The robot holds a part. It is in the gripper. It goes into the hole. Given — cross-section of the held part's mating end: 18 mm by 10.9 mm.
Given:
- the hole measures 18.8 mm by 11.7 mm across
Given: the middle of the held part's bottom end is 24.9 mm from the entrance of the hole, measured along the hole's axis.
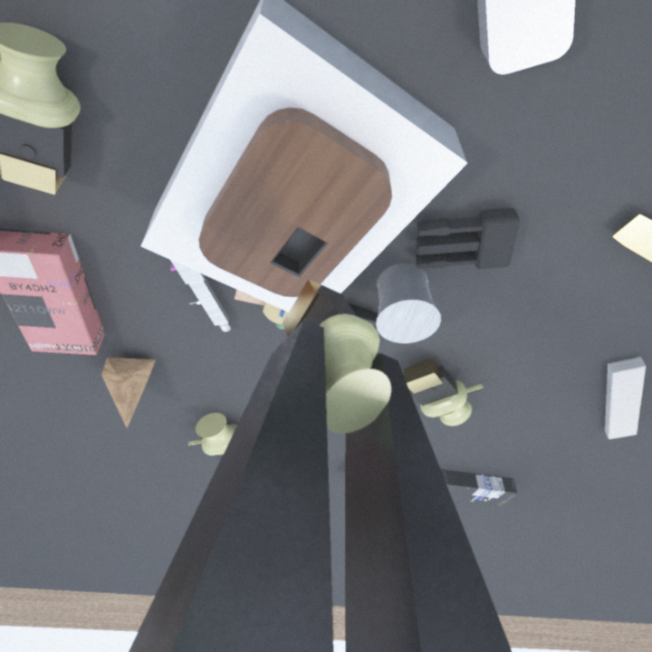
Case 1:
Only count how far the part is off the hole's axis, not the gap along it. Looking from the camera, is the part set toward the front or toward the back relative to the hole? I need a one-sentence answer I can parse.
It is set toward the back.
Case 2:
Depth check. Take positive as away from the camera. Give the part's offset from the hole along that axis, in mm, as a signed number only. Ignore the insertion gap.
+2
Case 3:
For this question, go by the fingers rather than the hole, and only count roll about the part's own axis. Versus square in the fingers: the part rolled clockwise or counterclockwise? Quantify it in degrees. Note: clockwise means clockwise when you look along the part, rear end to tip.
counterclockwise, 1 deg
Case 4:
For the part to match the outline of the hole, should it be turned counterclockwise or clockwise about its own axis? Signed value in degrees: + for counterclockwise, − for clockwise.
0
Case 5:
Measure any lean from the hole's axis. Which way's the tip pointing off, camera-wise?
Away from the camera.
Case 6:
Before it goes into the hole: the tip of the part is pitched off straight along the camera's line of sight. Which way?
Away from the lens
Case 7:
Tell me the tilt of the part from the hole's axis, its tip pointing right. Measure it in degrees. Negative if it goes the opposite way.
-14
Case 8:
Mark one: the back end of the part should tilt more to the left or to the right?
left
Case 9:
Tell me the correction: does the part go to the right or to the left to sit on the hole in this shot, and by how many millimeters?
To the left, 4 millimeters
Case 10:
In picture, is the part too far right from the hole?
Yes
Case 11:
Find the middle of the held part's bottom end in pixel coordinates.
(308, 306)
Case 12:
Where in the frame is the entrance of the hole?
(298, 253)
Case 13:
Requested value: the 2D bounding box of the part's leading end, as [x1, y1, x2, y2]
[283, 279, 333, 330]
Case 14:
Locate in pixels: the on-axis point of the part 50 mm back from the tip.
(353, 398)
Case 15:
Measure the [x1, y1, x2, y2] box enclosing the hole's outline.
[272, 229, 325, 275]
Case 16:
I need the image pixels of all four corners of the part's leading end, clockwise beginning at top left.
(307, 279), (333, 291), (308, 330), (283, 321)
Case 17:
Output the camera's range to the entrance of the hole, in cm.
18.8 cm
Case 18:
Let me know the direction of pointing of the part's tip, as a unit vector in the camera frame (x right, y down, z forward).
[-0.27, -0.51, 0.82]
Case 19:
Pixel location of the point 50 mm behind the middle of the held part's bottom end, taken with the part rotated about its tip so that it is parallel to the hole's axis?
(304, 436)
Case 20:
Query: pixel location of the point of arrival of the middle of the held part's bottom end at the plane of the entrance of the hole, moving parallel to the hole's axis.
(309, 258)
